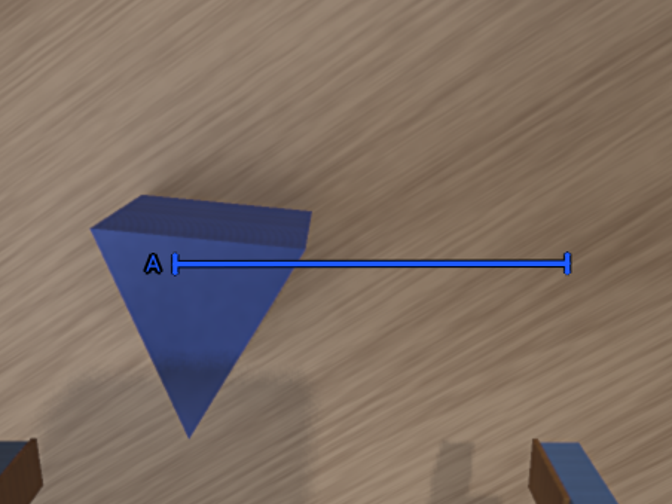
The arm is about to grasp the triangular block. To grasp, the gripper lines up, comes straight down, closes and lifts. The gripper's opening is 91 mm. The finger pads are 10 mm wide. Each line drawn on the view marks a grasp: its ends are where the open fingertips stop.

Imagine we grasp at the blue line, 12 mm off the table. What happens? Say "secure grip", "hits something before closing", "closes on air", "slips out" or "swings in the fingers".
hits something before closing
